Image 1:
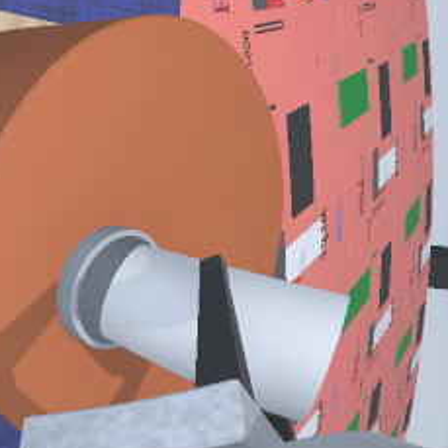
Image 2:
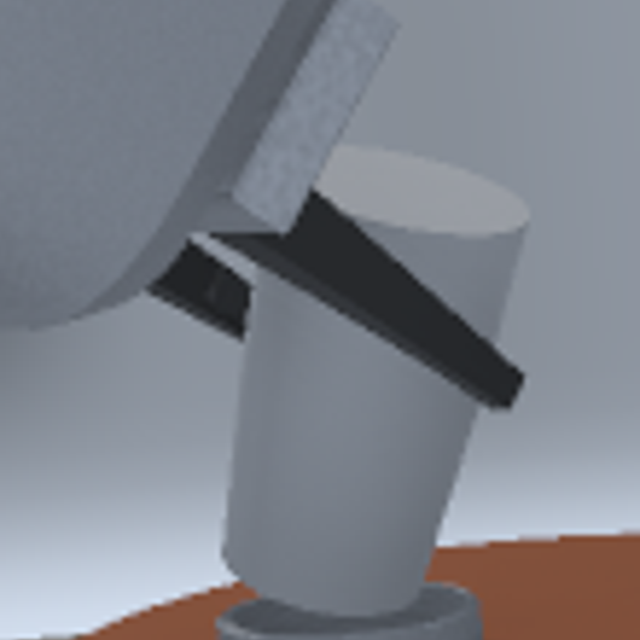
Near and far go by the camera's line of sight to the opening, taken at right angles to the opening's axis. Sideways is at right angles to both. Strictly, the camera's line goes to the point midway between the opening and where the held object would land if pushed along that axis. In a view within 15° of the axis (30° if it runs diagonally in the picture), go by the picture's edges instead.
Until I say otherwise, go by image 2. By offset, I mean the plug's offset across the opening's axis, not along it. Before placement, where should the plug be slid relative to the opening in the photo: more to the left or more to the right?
It should be slid more to the right.
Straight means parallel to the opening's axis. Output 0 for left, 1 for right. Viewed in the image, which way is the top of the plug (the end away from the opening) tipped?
1
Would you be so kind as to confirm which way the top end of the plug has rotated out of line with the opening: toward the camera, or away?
Toward
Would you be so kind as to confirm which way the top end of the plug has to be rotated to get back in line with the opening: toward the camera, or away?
Away
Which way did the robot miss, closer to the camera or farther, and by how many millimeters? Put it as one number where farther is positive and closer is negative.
+2.2 mm
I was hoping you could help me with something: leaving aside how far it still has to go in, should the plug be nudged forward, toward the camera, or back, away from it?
forward
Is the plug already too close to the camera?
No
